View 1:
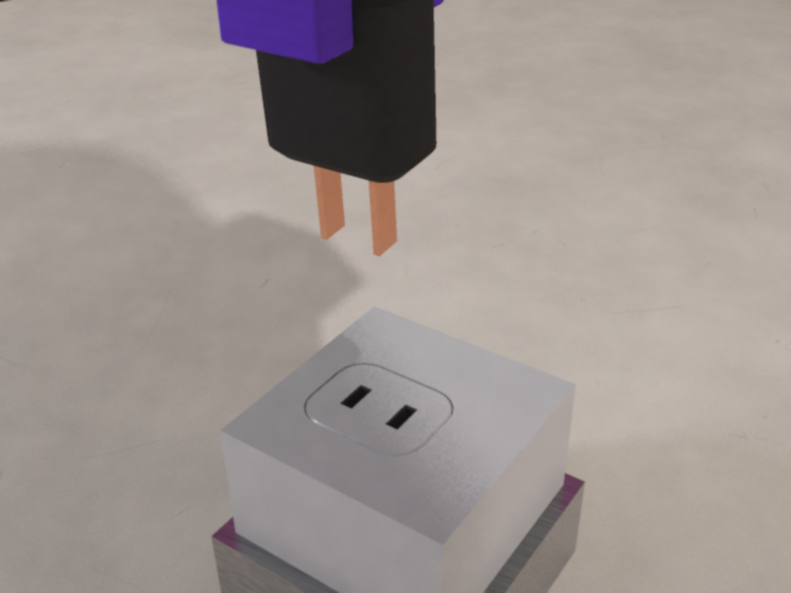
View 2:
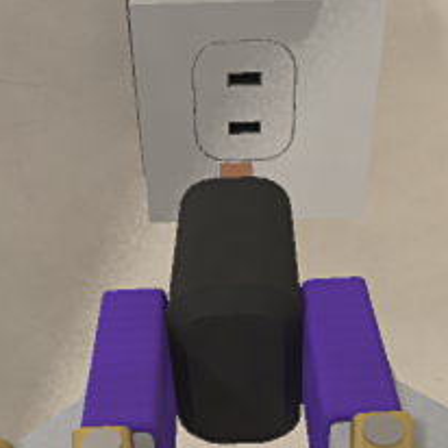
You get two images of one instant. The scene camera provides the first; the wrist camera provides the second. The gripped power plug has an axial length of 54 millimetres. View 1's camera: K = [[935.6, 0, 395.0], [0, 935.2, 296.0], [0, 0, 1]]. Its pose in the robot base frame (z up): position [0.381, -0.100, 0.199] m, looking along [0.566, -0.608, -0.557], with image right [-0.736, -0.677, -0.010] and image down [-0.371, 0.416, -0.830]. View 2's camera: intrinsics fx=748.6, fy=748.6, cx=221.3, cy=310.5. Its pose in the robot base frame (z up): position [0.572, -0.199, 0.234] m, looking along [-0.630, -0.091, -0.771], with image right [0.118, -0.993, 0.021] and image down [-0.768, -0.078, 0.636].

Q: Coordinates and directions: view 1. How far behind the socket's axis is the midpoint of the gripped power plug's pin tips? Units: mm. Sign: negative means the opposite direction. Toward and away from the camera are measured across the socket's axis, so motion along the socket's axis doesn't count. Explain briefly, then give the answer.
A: View 1: tip at (359, 241), socket at (378, 406)
View 2: tip at (237, 193), socket at (244, 104)
Let g be the gap along the axis, d the offset away from view 1's camera, and s the offset to the right in view 1
s ≈ -3.1 mm
In view 1 it looks 33.0 mm out along the axis: 0.76 g + 0.65 d + 0.01 s = 33.0
In view 2 it looks -3.2 mm across the axis (right is positive): 0.85 d + 0.52 s = -3.2
Solving: g = 45.1 mm, d = -1.9 mm
So: -1.9

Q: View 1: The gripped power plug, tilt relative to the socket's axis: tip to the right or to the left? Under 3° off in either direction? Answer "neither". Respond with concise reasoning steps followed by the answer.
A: Tip at (359, 241)
30 mm back along its center line: (348, 100)
If it were straight, that would be at (353, 99)
The difference has a component of 5.8 px to the left
At about 5.5 px/mm, that's 5.8 / 5.5 = 1.1 mm
Its tail end leans asin(1.1 / 30) = 2° that way, so its tip points to the right
So: neither

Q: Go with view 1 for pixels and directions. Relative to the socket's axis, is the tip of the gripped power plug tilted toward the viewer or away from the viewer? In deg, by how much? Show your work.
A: Tip at (359, 241)
30 mm back along its center line: (348, 100)
If it were straight, that would be at (353, 99)
The difference has a component of 1.5 px toward the viewer
At about 2.1 px/mm, that's 1.5 / 2.1 = 0.7 mm
Its tail end leans asin(0.7 / 30) = 1° that way, so its tip points away from the viewer
So: Away, 1°
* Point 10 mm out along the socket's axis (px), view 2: (246, 121)
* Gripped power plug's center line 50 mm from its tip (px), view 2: (236, 364)
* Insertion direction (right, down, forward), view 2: [-0.02, -0.64, 0.77]
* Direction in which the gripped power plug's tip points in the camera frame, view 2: [0.02, -0.63, 0.78]
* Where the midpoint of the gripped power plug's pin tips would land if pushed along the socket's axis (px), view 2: (231, 99)
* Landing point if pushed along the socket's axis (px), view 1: (365, 412)

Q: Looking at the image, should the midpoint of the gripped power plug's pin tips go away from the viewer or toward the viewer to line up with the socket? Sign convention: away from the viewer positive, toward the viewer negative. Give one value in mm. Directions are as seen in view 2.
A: 1.6

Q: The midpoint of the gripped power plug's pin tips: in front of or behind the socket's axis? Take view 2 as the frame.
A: In front
